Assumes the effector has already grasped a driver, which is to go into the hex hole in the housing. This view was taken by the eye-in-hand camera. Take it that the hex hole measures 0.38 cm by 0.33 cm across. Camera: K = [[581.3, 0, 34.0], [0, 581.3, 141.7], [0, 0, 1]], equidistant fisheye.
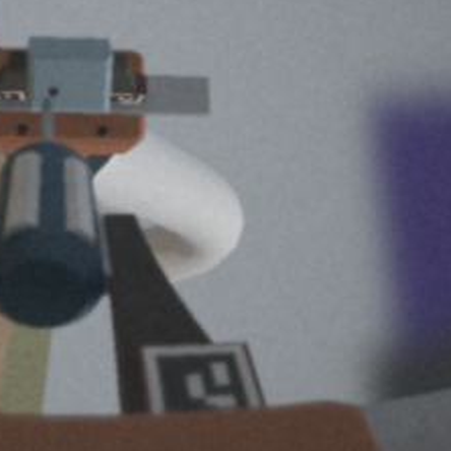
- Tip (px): (47, 101)
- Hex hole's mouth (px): (52, 92)
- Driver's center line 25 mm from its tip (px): (47, 134)
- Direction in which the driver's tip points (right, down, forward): [0.03, -0.41, 0.91]
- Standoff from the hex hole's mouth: 8.6 mm
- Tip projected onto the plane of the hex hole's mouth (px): (48, 90)
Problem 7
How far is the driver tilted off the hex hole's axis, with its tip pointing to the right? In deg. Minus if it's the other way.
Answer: 0
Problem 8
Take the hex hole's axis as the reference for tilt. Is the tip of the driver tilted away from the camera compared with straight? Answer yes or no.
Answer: yes
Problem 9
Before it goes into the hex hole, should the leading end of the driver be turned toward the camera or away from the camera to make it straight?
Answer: toward
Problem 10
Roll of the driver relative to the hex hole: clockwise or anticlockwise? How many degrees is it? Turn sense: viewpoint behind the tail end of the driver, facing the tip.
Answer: Unclear from this view: somewhere between 44° clockwise and 3° anticlockwise. I'd look again from closer, or from another side.
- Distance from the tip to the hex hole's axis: 1.5 mm
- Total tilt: 3°
